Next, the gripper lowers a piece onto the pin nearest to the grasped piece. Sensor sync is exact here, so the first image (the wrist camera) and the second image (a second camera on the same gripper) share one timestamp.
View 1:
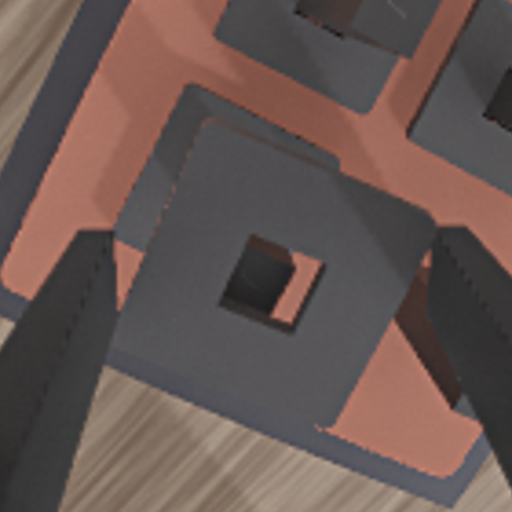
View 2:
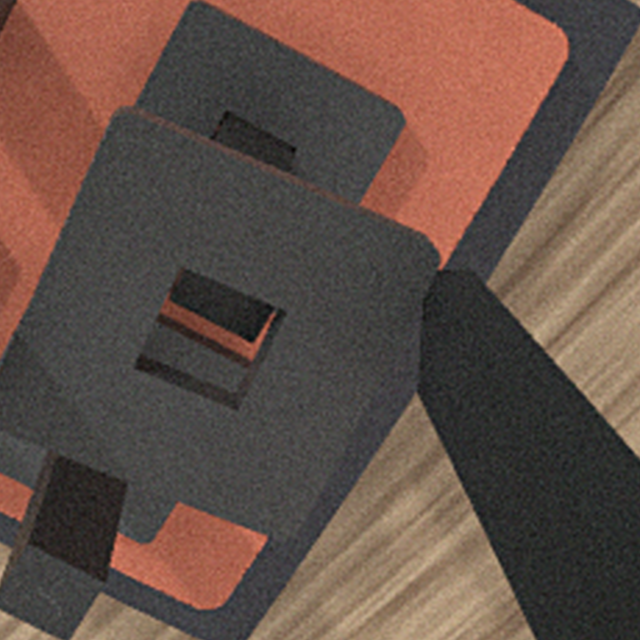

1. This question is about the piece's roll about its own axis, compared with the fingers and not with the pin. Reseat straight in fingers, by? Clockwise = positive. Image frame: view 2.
-24.4°
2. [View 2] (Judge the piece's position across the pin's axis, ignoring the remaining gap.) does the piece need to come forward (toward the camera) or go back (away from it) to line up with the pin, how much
forward, 3.3 mm
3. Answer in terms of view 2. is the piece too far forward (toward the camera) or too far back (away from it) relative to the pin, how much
too far back, 3.3 mm
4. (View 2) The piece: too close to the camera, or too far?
Too far
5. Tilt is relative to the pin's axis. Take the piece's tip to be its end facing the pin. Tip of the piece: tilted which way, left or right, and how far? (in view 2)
4.5° to the left
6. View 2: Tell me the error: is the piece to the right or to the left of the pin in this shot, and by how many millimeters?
To the left, 2.3 millimeters
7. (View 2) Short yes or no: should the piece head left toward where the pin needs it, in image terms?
No
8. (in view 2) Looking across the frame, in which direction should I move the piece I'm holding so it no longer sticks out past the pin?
To the right.
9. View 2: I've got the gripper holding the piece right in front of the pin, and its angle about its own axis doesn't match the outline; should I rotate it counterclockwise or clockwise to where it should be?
Rotate it 3.8° clockwise.
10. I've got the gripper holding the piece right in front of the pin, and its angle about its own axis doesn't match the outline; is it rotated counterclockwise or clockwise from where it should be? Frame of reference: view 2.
It's rotated 3.8° counterclockwise from where it should be.
